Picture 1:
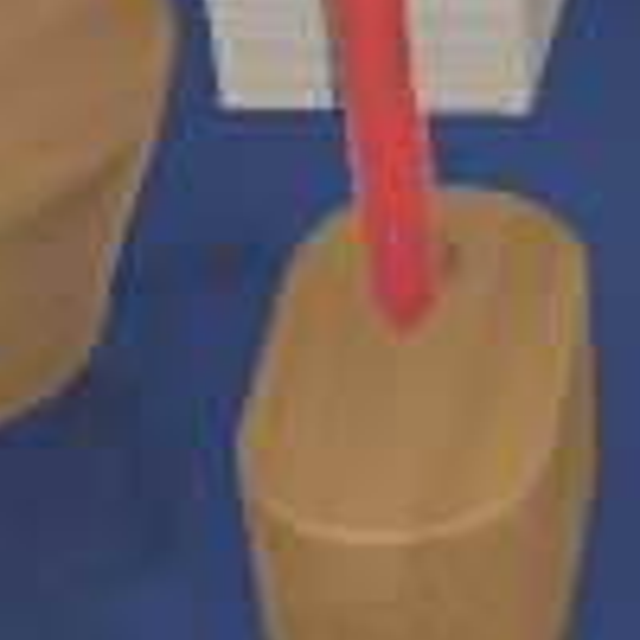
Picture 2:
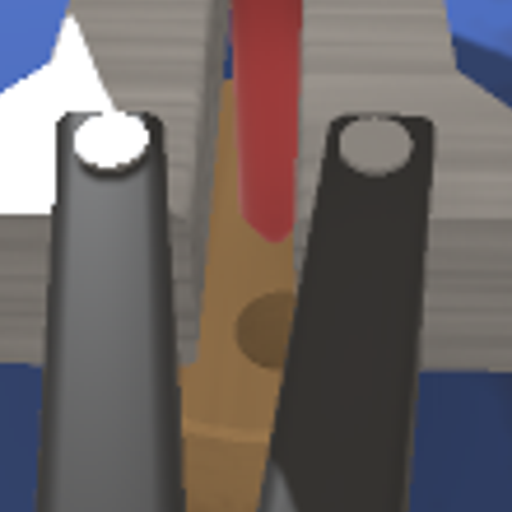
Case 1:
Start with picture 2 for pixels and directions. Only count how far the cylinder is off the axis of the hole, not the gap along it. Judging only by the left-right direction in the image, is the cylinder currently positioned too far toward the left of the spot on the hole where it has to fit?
Yes

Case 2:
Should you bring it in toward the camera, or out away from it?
In toward the camera
